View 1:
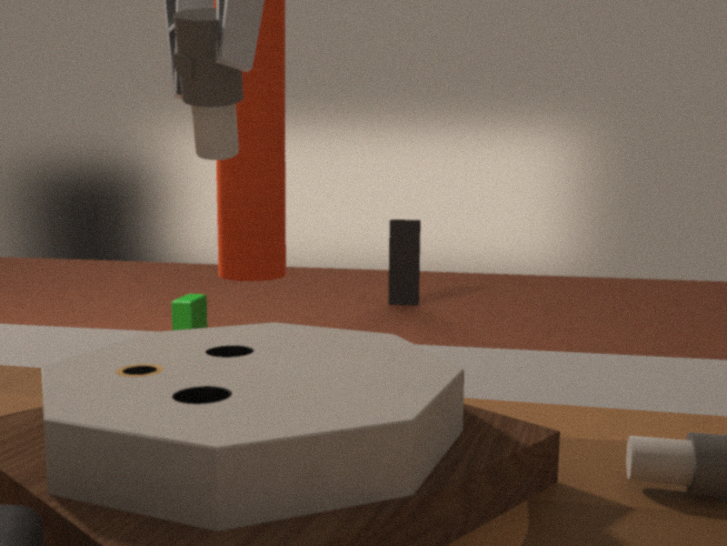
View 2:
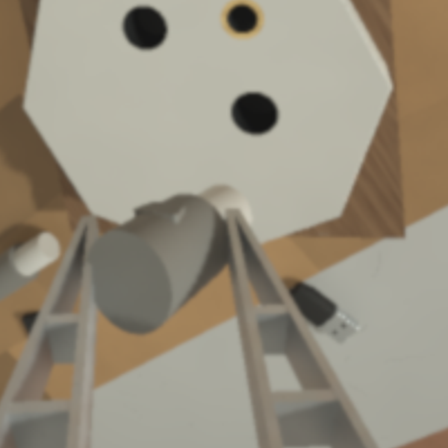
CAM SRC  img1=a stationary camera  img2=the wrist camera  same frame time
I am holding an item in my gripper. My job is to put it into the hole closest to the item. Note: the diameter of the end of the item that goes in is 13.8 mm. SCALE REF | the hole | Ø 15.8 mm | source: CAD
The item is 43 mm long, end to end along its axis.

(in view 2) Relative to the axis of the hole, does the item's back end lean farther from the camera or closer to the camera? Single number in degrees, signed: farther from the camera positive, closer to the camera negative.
-9

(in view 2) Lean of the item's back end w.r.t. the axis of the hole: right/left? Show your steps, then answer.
Tip at (225, 211)
30 mm back along its center line: (163, 256)
If it were straight, that would be at (203, 295)
The difference has a component of 48.6 px left
At about 5.11 px/mm, that's 48.6 / 5.11 = 9.5 mm
Its back end leans asin(9.5 / 30) = 18° that way, so its tip points right
Answer: left

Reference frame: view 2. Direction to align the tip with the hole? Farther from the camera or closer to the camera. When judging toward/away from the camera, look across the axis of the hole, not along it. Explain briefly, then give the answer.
View 2: tip at (225, 211), hole at (254, 113)
View 1: tip at (217, 152), hole at (229, 351)
Let g be the gap along the axis, d the offset away from view 2's camera, and s the offset to the right in view 2
s ≈ -0.6 mm
In view 2 it looks 24.8 mm out along the axis: 0.41 g + 0.91 d = 24.8
In view 1 it looks 64.1 mm out along the axis: 0.97 g + 0.07 d + 0.24 s = 64.1
Solving: g = 66.4 mm, d = -2.7 mm
Answer: farther
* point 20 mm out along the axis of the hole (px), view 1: (228, 293)
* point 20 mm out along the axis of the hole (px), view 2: (247, 139)
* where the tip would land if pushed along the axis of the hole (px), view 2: (254, 105)
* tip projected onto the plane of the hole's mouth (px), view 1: (221, 352)

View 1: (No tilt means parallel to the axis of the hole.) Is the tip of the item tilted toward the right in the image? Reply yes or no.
yes

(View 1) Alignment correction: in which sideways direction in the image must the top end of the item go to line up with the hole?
Right
